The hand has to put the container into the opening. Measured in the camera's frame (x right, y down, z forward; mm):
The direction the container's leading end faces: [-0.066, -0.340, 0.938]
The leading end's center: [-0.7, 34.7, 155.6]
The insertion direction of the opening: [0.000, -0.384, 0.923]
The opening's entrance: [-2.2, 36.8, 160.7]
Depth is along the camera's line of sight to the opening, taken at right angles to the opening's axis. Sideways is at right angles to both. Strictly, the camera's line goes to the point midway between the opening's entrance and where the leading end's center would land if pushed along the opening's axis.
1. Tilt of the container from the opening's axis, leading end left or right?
left
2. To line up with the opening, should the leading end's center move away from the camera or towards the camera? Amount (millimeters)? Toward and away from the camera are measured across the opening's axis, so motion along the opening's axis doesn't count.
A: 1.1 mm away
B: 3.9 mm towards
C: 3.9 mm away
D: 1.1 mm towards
C
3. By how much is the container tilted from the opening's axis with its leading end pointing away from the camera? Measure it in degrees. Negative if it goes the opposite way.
3
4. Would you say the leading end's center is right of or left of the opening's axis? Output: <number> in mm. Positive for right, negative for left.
1.4
